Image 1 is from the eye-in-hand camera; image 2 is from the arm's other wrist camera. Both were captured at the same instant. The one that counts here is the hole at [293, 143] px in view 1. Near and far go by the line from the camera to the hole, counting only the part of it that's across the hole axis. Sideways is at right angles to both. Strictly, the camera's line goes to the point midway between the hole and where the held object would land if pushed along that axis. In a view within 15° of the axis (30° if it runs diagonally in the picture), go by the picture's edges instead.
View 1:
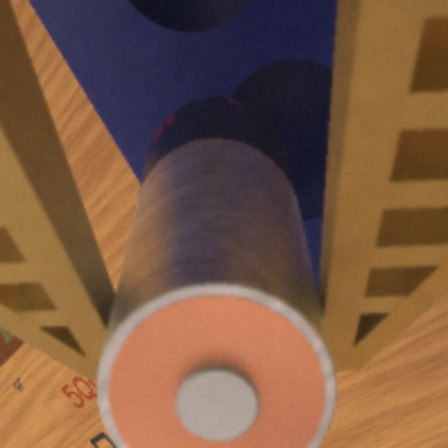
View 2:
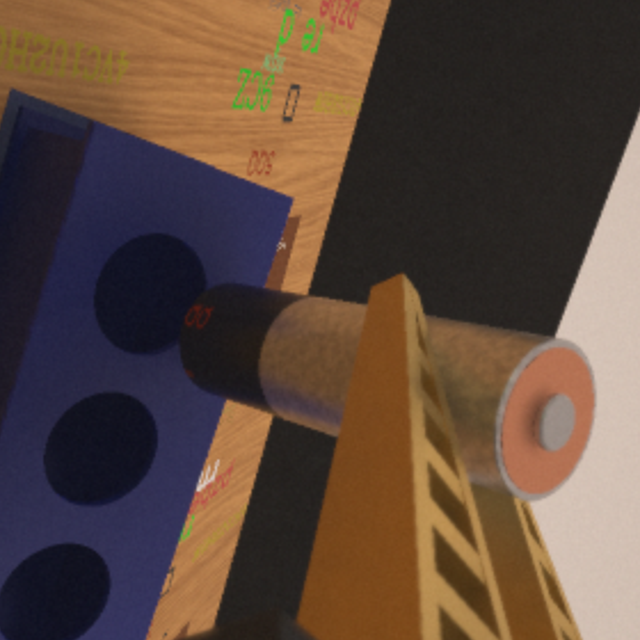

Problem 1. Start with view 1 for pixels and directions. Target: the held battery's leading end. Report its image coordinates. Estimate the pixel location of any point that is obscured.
(217, 174)
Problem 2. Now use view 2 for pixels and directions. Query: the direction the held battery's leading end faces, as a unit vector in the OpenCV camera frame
[-0.61, -0.17, 0.77]
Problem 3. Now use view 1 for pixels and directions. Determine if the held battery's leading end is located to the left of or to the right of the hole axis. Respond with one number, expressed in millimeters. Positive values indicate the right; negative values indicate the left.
-11
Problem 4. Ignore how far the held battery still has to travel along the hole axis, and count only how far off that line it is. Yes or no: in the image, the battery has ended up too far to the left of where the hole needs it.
Yes
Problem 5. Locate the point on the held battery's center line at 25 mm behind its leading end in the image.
(217, 230)
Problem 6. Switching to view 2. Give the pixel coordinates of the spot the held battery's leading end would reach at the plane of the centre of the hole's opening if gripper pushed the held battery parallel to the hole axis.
(198, 324)
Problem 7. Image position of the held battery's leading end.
(226, 339)
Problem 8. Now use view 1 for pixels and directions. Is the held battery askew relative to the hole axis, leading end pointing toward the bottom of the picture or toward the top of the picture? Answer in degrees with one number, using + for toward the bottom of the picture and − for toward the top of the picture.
-8
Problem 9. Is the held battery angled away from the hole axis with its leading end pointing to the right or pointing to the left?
Left
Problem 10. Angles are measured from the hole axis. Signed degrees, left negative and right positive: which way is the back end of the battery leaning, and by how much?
+2°
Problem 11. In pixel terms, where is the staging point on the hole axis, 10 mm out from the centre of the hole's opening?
(296, 150)
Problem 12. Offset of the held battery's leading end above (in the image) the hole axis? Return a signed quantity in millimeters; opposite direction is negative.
-3
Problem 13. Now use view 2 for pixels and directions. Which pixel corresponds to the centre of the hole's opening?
(152, 295)
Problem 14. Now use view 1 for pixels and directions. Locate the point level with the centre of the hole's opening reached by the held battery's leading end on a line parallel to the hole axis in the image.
(220, 165)
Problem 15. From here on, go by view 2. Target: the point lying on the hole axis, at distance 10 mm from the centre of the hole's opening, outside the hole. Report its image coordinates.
(178, 308)
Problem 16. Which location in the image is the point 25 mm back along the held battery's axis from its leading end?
(315, 361)
